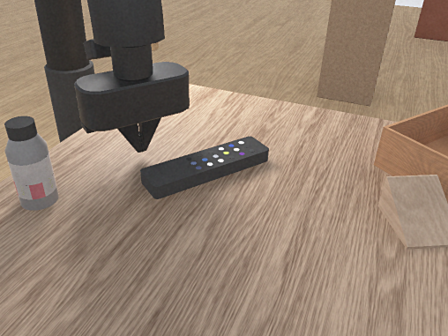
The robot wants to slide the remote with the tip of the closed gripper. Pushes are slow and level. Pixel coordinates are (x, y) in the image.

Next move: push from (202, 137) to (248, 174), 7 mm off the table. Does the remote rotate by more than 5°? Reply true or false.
true
